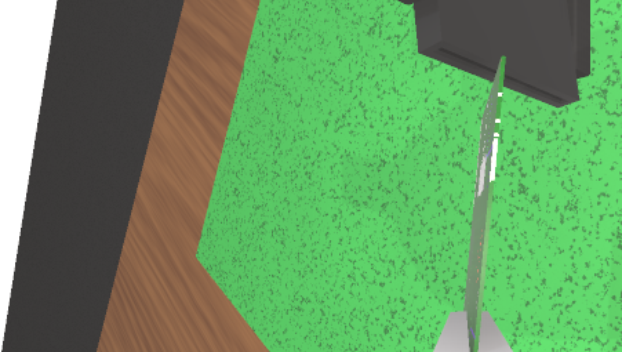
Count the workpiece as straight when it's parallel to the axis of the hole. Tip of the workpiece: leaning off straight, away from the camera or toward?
Toward

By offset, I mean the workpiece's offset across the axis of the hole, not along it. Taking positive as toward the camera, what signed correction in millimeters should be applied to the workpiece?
-7.1 mm

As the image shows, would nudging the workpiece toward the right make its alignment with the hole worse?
No

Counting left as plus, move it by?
-5.0 mm

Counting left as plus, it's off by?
5.0 mm

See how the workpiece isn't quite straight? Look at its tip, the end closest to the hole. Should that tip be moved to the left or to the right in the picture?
Left
